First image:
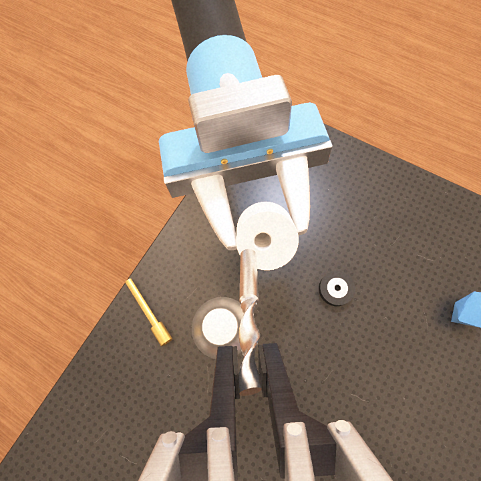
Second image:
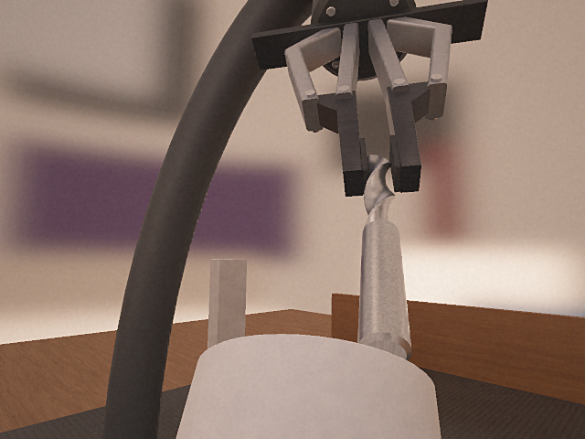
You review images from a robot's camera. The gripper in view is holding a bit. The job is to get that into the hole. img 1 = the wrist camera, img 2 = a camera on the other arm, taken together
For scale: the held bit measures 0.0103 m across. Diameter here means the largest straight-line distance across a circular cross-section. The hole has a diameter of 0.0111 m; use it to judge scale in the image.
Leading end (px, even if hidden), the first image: (248, 254)
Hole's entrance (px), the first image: (262, 241)
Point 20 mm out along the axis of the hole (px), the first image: (264, 252)
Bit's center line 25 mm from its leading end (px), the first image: (248, 281)
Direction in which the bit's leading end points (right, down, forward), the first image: [0.01, -0.57, 0.82]
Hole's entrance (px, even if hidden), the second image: (329, 384)
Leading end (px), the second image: (384, 355)
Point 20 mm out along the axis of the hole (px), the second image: (334, 284)
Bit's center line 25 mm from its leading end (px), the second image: (381, 271)
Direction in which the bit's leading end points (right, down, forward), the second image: [-0.18, 0.53, -0.83]
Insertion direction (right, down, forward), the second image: [-0.12, 0.75, -0.65]
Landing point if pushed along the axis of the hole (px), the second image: (386, 399)
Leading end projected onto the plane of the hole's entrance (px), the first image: (248, 250)
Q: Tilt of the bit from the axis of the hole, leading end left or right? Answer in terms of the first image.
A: Right
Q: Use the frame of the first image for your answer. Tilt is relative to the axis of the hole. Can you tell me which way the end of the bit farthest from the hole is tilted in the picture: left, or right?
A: Left
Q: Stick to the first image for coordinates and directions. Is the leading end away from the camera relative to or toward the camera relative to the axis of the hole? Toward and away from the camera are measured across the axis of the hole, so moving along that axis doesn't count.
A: Away
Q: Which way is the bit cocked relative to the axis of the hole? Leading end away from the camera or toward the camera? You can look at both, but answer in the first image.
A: Toward
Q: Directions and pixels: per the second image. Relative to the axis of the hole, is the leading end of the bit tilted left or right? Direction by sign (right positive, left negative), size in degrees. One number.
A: -2
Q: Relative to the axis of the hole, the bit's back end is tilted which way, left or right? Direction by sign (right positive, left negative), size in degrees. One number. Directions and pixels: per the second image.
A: 2
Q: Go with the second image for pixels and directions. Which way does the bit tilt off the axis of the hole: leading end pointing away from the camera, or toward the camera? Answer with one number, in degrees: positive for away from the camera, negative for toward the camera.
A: -17
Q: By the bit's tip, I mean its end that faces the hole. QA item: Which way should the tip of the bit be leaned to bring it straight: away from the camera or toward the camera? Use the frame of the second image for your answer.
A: The tip should be leaned 17° away from the camera.
